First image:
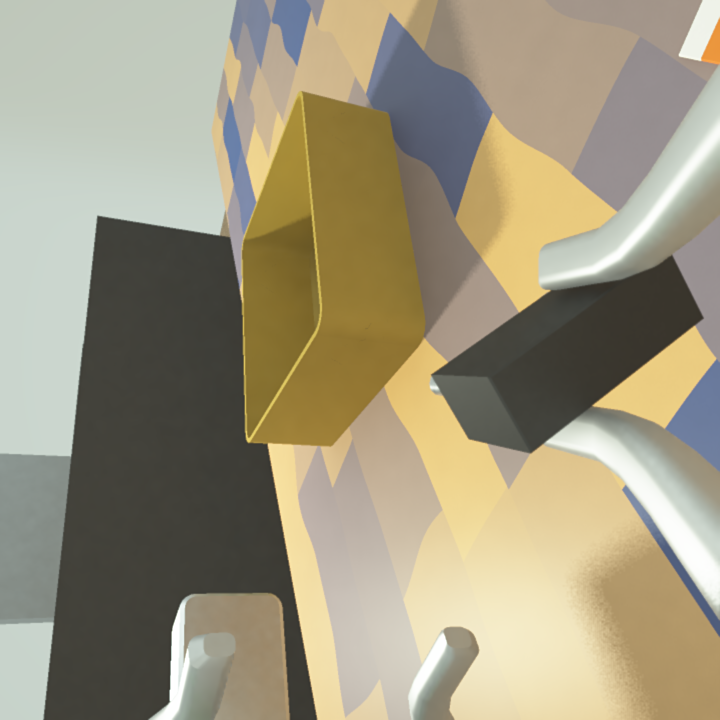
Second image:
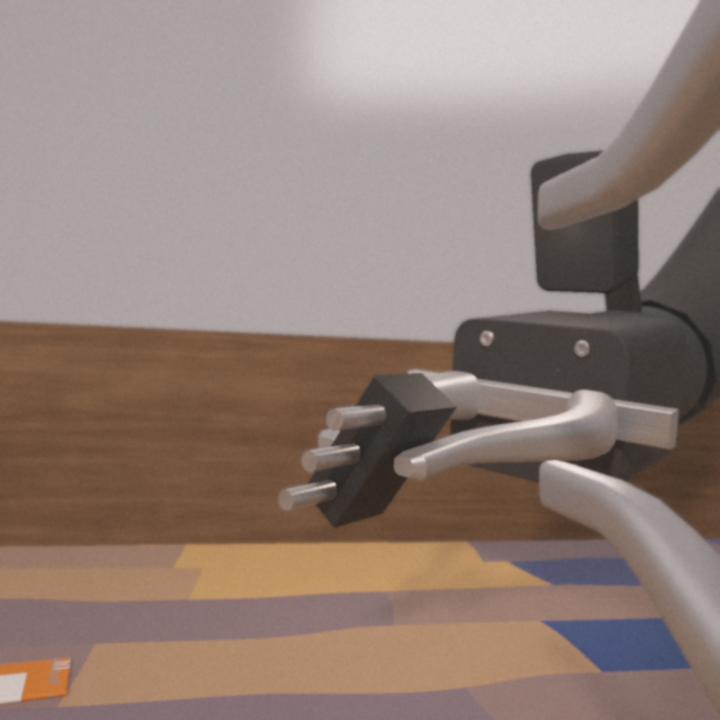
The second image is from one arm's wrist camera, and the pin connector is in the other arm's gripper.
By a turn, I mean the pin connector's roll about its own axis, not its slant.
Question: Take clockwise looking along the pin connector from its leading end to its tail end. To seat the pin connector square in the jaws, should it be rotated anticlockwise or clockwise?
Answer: Anticlockwise
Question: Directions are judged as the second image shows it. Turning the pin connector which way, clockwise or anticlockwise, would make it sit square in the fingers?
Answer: Anticlockwise
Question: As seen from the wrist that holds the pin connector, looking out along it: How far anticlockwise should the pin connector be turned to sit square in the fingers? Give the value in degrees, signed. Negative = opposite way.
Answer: -32
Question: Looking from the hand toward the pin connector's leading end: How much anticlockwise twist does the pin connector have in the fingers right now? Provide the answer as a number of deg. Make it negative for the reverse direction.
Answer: 32
